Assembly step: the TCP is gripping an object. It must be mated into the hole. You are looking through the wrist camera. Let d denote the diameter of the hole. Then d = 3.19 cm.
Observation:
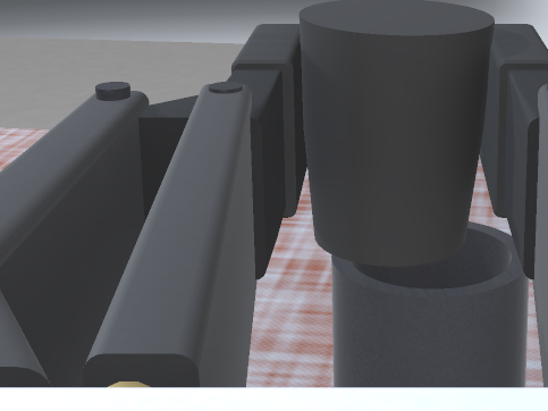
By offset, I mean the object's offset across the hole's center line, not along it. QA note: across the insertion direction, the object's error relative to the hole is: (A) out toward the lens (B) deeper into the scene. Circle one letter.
A

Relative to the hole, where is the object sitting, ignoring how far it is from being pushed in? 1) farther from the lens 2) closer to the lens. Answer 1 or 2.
2

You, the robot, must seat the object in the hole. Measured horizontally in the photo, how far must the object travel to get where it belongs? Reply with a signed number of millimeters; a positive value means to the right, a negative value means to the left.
+8 mm

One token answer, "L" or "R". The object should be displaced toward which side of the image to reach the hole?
R

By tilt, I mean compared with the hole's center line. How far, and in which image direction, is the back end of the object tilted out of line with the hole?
2° to the right

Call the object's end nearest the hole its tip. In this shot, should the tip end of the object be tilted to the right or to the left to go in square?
It should be tilted to the right.

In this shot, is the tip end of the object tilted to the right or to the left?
It's tilted to the left.
